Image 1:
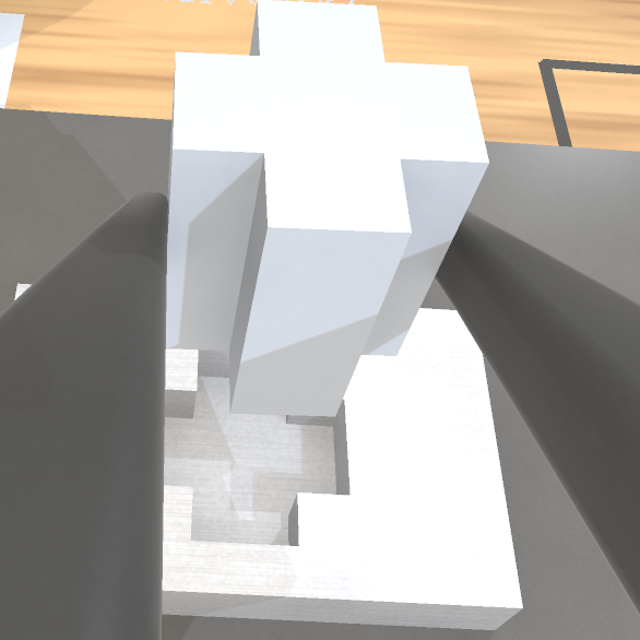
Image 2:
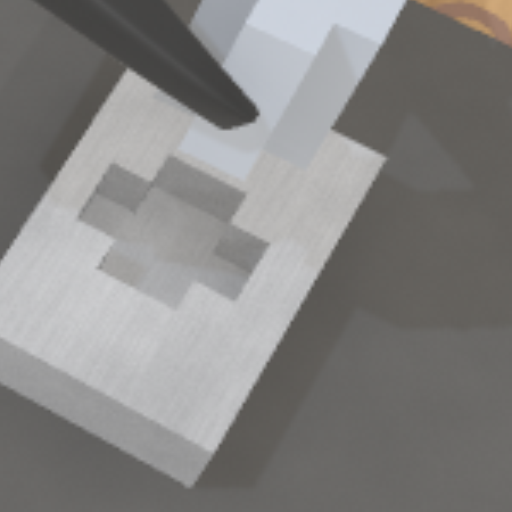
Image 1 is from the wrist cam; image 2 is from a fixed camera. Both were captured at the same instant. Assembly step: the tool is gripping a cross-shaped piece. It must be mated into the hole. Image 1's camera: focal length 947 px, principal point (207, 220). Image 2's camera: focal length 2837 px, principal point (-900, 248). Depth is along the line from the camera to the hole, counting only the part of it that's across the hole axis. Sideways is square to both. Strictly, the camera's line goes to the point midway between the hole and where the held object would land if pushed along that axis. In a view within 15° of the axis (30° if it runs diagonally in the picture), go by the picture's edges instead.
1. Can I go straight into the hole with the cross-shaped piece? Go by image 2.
Yes. It's lined up and straight, so guide it straight in.
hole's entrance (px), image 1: (245, 440)
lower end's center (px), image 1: (277, 308)
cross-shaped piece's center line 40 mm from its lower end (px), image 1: (325, 112)
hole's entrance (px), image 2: (172, 230)
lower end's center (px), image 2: (241, 110)
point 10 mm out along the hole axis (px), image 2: (187, 204)
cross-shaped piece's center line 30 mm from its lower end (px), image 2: (292, 18)
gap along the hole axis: 44.4 mm
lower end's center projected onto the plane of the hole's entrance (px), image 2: (174, 232)
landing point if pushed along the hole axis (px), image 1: (245, 437)
